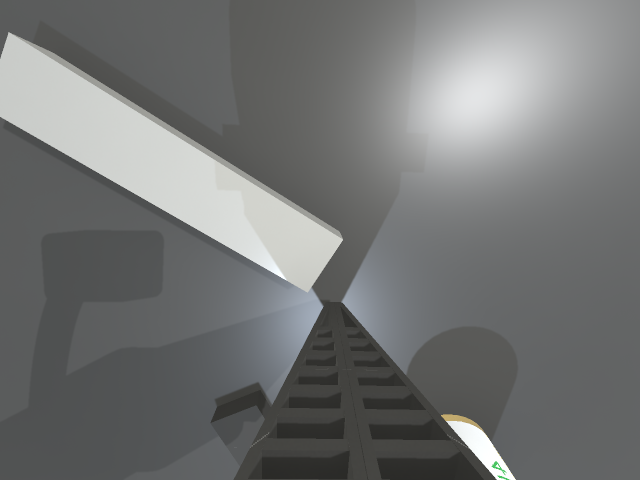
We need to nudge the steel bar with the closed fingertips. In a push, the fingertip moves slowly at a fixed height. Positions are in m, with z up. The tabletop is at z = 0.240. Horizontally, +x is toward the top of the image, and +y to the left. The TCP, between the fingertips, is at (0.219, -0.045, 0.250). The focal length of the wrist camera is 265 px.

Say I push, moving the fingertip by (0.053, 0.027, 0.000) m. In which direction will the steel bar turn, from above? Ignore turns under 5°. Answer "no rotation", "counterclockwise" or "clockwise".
counterclockwise

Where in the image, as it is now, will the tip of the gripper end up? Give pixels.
(282, 221)
